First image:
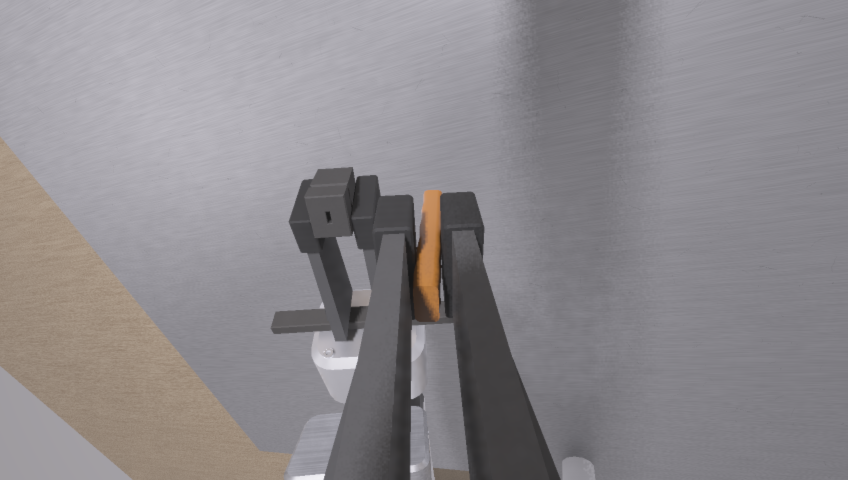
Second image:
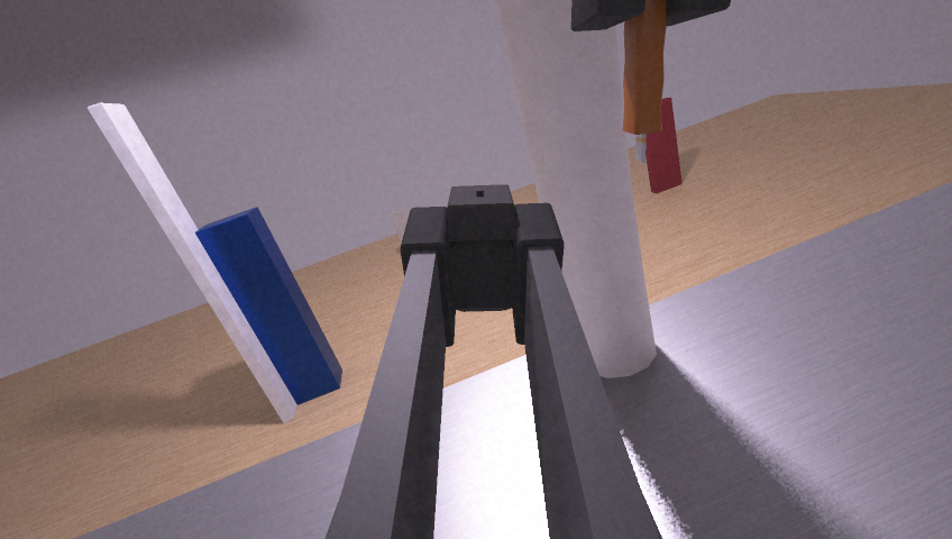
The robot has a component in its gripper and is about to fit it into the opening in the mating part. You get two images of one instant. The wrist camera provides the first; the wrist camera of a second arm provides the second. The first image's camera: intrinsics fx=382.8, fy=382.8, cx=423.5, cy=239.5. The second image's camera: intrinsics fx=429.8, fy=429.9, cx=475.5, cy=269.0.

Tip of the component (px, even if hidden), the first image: [434, 197]
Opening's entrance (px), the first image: [328, 217]
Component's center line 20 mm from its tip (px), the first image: [431, 230]
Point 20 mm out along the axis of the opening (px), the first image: [316, 253]
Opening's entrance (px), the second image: [480, 193]
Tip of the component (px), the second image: [640, 161]
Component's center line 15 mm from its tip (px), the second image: [642, 85]
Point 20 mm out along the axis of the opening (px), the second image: [476, 87]
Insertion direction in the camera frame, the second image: [0.04, 0.91, 0.41]
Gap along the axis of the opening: 0.004 m
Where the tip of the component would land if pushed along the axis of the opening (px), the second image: [637, 180]
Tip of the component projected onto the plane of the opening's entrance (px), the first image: [433, 191]

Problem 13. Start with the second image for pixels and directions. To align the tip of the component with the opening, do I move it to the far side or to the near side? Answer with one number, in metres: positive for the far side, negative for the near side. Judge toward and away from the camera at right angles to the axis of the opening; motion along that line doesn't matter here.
-0.014

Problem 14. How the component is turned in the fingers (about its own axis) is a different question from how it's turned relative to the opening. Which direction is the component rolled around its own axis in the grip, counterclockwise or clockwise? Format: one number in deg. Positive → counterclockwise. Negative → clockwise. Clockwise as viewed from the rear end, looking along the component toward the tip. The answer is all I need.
0

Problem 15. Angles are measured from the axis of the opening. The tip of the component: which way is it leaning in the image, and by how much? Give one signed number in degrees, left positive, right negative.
-5°

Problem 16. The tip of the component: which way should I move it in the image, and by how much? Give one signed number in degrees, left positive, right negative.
5°

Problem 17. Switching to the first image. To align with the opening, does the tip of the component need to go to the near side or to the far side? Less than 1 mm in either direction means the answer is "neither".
Far side

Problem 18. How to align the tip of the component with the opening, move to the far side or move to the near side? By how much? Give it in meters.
0.015 m to the far side

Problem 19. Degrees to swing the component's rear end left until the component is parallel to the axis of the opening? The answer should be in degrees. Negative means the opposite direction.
-5

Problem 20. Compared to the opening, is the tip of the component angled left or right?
Right.
